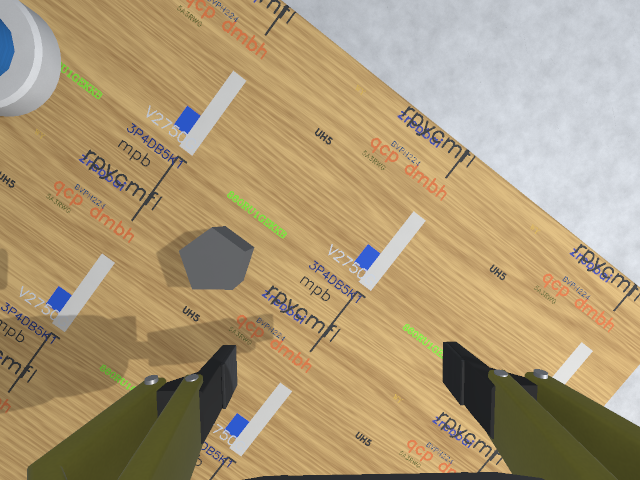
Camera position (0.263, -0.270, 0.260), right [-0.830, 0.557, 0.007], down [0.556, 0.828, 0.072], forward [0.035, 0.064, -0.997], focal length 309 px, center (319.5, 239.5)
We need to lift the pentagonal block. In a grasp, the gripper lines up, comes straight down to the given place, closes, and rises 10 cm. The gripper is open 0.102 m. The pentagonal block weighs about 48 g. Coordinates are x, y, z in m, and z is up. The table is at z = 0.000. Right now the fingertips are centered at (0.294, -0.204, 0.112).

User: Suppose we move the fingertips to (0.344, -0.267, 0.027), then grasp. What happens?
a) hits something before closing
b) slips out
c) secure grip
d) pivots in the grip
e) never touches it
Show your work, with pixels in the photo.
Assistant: Open fingertips: (164, 281) and (298, 279)
Their height above the table: 0.027 m
Way in: clear.
The fingers overlap it by 0.007 m from their tips.
Width at the pads: 0.038 m
Once gripped, the pads press on it about 20° from head-on.
Weight: about 48 g
Center of mass: (219, 258), 0.015 m horizontally from the middle of where it's gripped
The pads can hold that.
Answer: c
